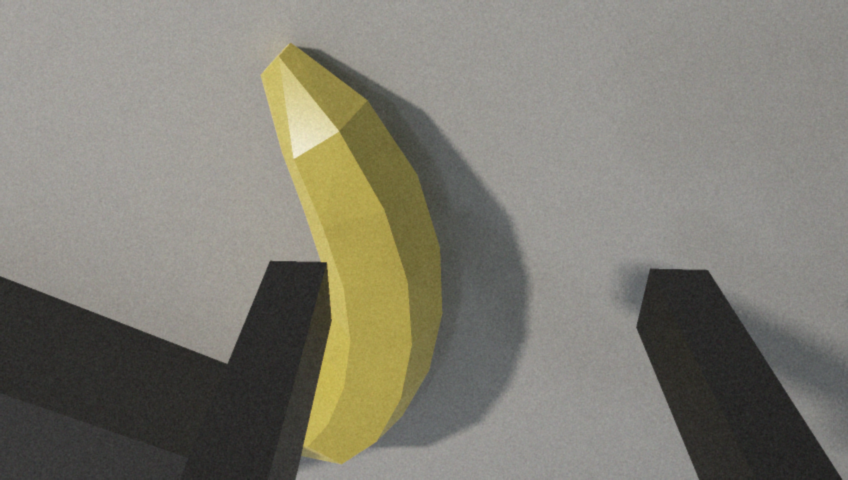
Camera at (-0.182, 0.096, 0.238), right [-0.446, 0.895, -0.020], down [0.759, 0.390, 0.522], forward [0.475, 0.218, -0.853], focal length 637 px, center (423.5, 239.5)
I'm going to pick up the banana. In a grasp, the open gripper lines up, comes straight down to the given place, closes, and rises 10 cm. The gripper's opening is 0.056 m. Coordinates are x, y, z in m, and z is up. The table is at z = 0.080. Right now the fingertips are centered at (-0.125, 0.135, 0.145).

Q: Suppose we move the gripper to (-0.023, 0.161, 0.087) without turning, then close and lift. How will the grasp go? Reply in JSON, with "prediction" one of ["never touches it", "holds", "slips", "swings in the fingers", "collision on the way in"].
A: {"prediction": "collision on the way in"}

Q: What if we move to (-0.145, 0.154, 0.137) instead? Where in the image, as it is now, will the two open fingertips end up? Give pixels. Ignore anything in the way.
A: (477, 226) and (785, 232)

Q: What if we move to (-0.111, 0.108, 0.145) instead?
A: (162, 289) and (470, 295)

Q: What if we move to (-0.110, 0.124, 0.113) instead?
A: (280, 238) and (523, 243)
